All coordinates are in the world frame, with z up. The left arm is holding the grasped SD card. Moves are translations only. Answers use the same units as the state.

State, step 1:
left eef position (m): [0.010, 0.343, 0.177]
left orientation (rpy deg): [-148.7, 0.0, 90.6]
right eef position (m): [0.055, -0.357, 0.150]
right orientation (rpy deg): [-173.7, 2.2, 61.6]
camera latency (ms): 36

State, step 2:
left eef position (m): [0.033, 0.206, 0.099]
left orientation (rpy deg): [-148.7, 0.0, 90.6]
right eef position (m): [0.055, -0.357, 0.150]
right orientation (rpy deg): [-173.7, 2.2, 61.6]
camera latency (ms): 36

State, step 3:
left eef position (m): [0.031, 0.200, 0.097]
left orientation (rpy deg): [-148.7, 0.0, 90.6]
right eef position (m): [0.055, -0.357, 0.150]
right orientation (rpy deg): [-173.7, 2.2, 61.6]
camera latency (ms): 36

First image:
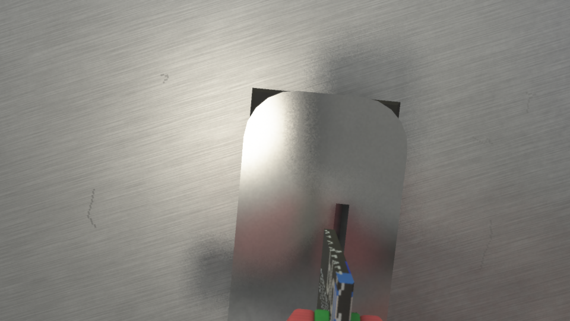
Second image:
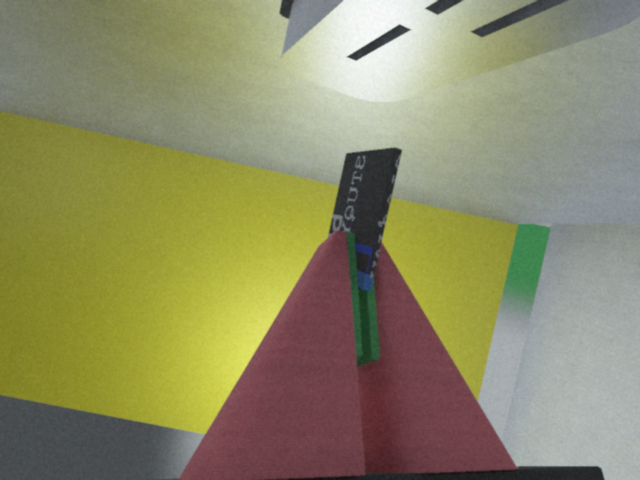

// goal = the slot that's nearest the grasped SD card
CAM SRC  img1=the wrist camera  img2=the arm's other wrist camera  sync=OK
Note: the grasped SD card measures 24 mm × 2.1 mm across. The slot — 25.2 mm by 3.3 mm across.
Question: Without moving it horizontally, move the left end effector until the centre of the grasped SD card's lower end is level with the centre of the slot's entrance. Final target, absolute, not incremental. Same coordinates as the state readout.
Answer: [0.031, 0.200, 0.073]
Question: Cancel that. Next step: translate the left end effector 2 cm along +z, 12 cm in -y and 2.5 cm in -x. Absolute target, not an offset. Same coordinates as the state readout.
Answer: [0.006, 0.080, 0.117]
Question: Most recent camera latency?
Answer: 36 ms
